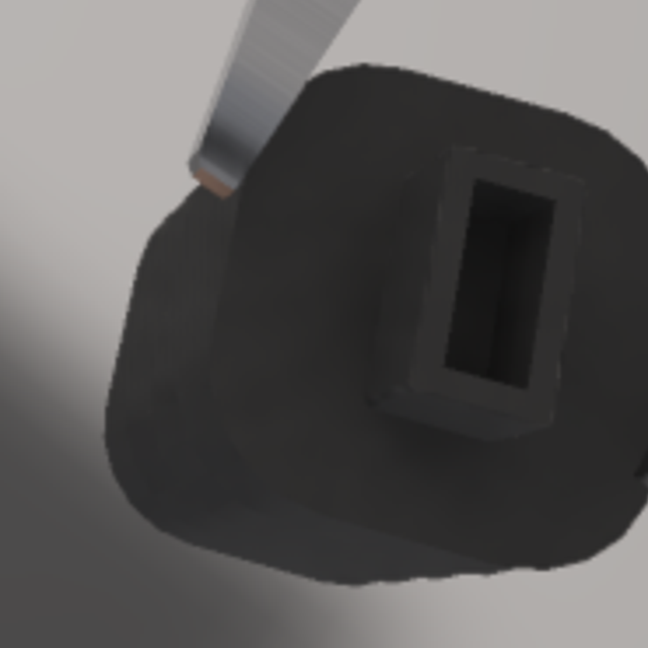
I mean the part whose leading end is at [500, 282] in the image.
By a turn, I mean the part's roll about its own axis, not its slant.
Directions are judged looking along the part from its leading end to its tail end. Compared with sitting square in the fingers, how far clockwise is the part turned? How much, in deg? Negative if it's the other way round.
-19.9
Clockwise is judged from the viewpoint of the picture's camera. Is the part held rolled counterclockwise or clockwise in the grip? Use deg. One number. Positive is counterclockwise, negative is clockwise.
19.9
